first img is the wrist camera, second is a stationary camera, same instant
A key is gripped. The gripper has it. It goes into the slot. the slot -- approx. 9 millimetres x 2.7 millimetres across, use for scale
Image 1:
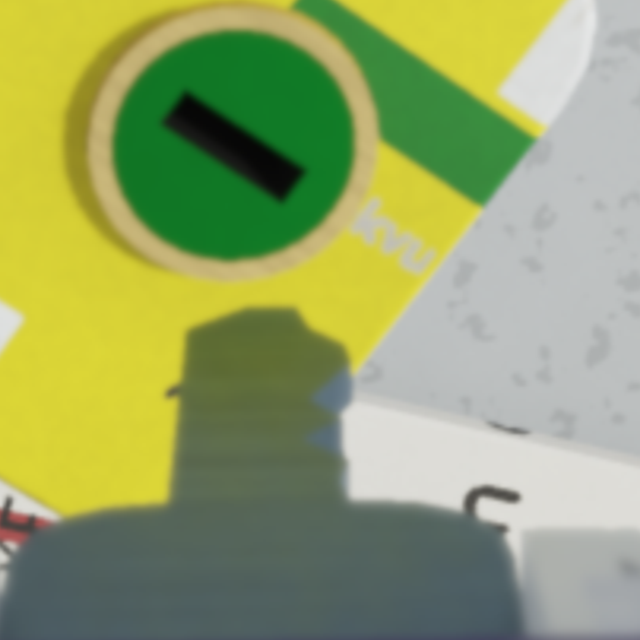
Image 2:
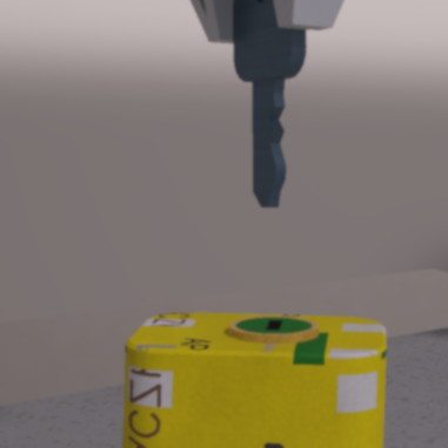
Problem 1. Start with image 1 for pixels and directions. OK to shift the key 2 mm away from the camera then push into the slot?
Not yet. That move goes the wrong way. Swing the key's rear end 5° right, pivoting on its tip. Turn it 37° clockwise, as seen from its rear end. Move the key 2 mm toward the camera. Then guide it straight in.
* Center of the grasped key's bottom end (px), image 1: (271, 326)
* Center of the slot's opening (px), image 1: (234, 147)
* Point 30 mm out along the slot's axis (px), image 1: (280, 345)
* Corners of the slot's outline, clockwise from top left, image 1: (185, 88), (308, 170), (282, 204), (159, 123)
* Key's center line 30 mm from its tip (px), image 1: (262, 592)
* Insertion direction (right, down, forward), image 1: [-0.11, -0.39, 0.91]
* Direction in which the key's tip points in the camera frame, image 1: [-0.01, -0.38, 0.92]
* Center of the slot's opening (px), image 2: (274, 325)
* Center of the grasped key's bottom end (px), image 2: (270, 207)
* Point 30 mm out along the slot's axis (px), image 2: (279, 170)
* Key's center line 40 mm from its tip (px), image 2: (268, 1)
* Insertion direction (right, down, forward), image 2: [-0.03, 1.00, 0.01]
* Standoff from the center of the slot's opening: 23 mm
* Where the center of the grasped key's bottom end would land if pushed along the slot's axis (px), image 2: (266, 326)
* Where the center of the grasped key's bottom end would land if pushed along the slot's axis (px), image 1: (237, 177)
